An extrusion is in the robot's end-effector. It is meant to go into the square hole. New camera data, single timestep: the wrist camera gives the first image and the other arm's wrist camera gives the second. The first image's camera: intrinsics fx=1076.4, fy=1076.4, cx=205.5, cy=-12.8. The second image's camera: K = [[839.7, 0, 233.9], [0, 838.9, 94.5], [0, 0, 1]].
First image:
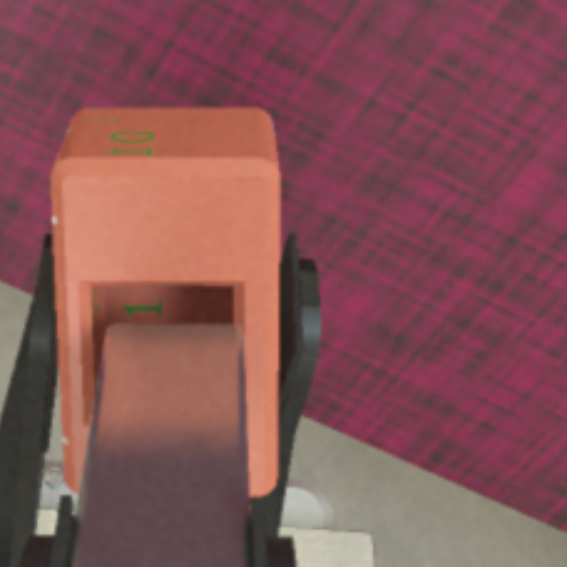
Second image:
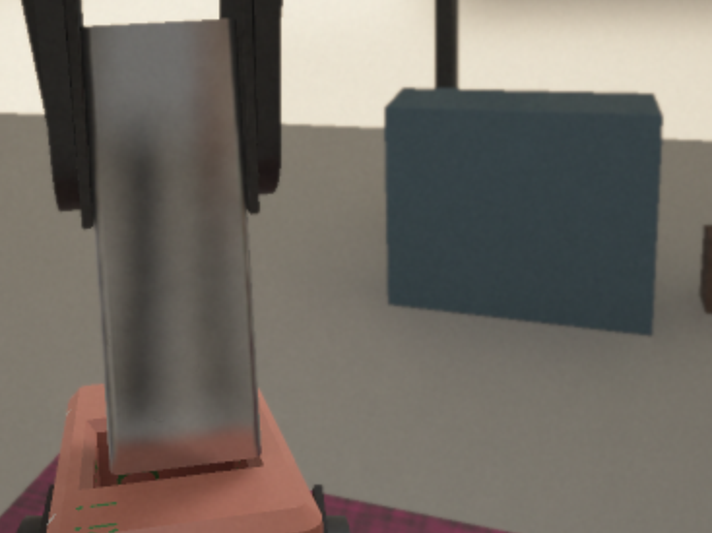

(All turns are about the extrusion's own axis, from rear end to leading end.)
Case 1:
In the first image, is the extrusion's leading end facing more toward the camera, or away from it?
away
